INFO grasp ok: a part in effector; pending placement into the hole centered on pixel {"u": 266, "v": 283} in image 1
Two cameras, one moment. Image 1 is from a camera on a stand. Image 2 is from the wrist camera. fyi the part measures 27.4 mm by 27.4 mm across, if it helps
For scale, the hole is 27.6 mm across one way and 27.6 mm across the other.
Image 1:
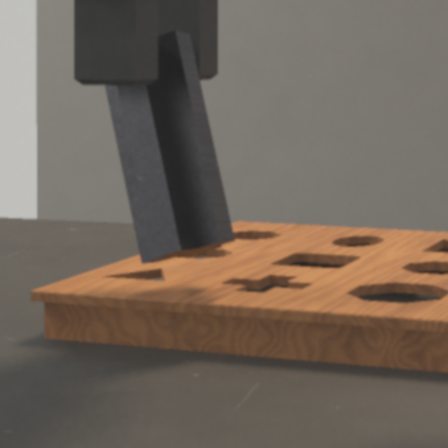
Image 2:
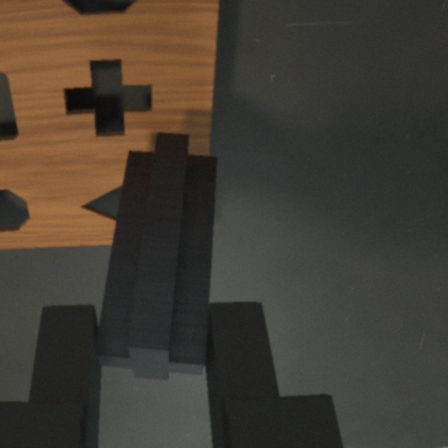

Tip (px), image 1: (188, 252)
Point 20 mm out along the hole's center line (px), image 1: (266, 220)
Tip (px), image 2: (172, 162)
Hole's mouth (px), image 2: (107, 99)
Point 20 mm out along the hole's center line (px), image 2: (103, 129)
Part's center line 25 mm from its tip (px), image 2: (165, 228)
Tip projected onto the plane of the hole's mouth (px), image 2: (171, 143)
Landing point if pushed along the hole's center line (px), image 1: (188, 292)
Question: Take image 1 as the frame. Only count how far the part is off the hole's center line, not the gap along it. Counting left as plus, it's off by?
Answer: 24.0 mm
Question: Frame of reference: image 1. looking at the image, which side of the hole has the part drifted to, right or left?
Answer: left
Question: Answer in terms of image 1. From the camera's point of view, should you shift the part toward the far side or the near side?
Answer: The far side
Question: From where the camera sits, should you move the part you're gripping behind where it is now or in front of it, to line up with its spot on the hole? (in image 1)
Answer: Behind
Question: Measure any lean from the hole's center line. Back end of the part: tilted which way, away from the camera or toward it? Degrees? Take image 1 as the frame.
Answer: Away from the camera, 14°
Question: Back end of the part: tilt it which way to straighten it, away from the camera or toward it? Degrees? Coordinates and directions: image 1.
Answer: Toward the camera, 14°
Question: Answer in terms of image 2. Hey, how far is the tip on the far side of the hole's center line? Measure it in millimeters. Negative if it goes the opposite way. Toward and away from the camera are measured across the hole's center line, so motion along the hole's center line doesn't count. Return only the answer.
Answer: 16.4
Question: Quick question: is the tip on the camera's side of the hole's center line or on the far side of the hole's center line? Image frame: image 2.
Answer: Far side
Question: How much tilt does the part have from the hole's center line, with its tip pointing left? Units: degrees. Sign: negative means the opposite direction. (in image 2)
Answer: -6
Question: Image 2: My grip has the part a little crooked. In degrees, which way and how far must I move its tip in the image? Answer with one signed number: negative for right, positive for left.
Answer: 6°
